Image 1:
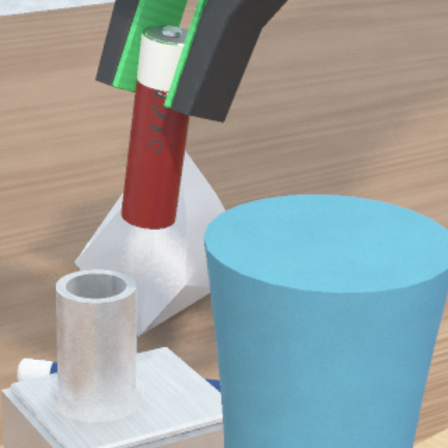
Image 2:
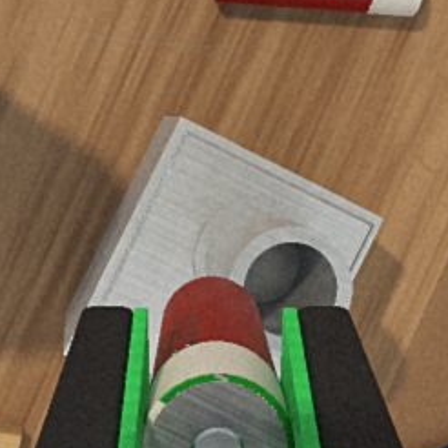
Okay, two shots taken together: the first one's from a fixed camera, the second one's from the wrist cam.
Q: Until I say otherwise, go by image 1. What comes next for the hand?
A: Tilt the held battery's back end 6° left and 4° away from the camera, pivoting on its tip. Move the held battery 13.8 mm left and 10.0 mm away from the camera. Then push it straight in.
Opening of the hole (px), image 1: [96, 285]
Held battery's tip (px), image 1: [148, 218]
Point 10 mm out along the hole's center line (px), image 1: [95, 252]
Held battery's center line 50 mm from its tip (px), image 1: [171, 34]
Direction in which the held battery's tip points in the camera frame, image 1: [-0.14, 0.88, 0.45]
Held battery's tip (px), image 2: [211, 324]
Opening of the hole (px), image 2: [290, 289]
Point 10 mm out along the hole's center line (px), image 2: [304, 301]
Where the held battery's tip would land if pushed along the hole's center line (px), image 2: [191, 293]
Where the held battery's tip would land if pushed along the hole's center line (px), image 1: [147, 301]
